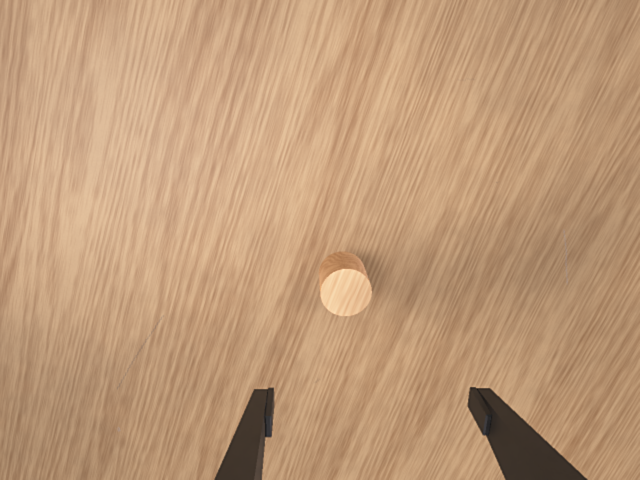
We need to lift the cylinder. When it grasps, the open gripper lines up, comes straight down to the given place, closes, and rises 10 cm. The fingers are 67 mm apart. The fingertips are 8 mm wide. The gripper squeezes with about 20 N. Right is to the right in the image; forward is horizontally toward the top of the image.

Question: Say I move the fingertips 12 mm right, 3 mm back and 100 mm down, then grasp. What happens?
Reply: It's held firmly, and lifts cleanly.

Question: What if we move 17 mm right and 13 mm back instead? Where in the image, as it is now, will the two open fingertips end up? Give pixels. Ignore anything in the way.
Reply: (325, 427) and (512, 426)

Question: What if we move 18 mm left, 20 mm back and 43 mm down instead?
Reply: (241, 374) and (391, 374)

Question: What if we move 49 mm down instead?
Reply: (280, 327) and (430, 327)
